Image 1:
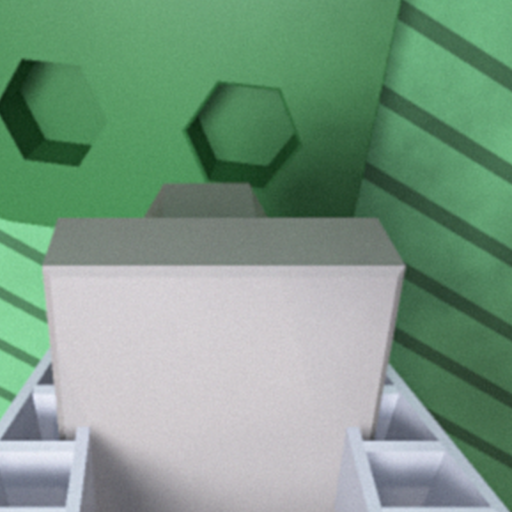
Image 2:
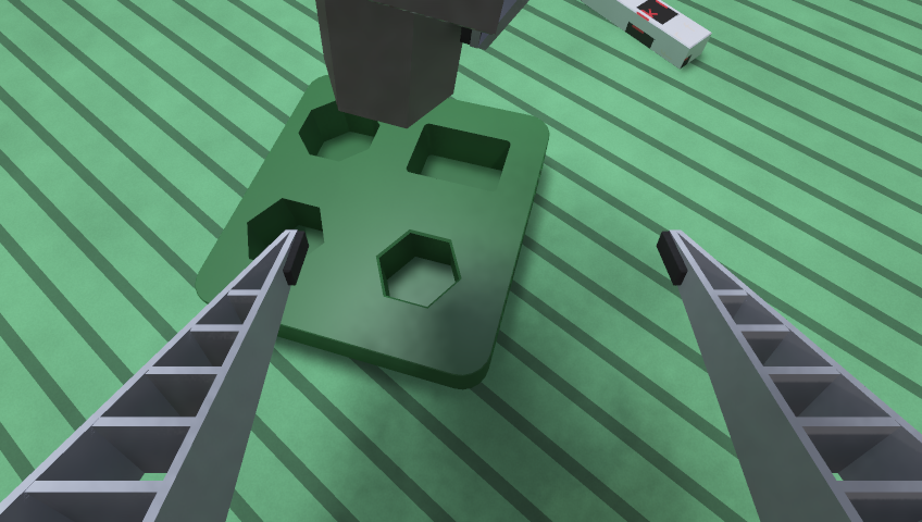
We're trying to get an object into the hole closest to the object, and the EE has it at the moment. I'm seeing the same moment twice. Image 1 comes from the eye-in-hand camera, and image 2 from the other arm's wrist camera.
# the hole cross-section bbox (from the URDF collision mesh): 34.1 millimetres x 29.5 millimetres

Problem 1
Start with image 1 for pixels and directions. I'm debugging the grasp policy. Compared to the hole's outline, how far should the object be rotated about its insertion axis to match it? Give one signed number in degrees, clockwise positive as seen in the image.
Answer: 5°

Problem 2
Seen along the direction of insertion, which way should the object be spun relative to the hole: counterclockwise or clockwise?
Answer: It should be spun clockwise.

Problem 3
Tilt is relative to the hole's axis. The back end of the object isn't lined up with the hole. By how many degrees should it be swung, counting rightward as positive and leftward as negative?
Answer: -9°

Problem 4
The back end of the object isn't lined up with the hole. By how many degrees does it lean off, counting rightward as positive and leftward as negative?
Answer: +9°

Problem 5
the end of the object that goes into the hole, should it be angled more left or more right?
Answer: right

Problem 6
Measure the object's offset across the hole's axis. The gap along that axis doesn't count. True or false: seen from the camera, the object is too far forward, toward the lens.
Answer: True

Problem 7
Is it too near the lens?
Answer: Yes
